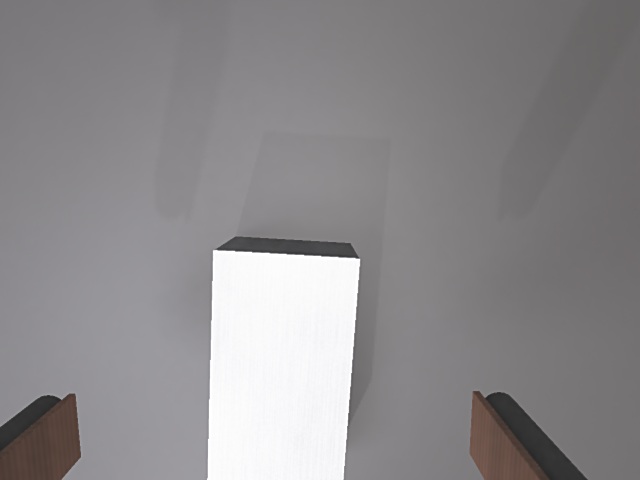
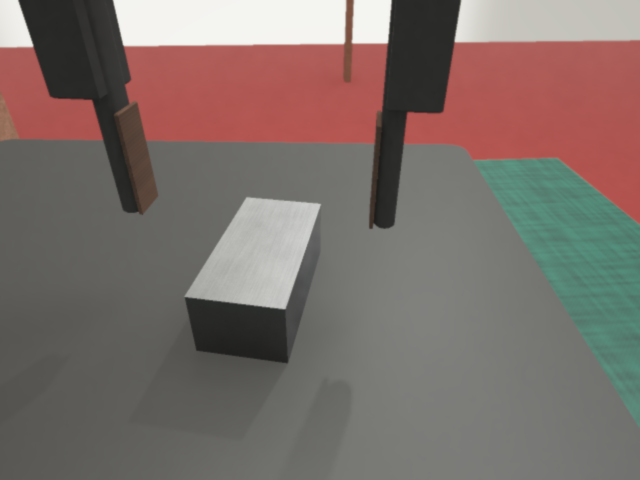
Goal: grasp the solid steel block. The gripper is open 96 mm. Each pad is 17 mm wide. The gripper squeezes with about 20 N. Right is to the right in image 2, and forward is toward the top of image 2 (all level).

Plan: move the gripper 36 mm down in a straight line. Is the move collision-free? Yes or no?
Yes
